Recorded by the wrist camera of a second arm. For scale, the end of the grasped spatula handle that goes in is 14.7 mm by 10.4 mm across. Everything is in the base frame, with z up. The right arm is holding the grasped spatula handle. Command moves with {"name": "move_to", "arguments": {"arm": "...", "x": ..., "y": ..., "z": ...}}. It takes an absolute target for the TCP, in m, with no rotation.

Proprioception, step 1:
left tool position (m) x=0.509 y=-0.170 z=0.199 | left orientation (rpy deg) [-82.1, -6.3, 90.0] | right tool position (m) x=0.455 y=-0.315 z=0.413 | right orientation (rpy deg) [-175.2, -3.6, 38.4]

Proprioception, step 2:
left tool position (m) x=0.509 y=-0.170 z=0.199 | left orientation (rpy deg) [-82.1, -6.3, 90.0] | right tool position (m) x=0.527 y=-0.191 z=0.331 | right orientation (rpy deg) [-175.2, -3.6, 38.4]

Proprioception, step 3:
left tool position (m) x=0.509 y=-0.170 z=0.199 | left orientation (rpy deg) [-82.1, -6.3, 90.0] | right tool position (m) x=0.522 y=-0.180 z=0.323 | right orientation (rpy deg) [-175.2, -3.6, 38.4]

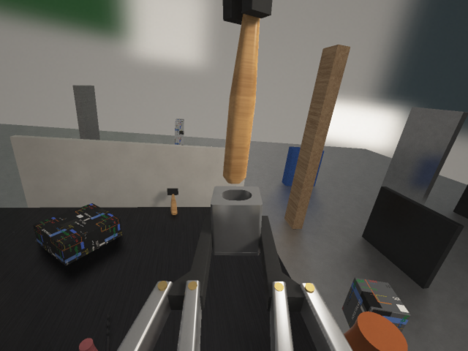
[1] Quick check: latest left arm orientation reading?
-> [-82.1, -6.3, 90.0]
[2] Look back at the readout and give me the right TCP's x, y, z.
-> x=0.522 y=-0.180 z=0.323
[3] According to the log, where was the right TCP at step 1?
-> x=0.455 y=-0.315 z=0.413
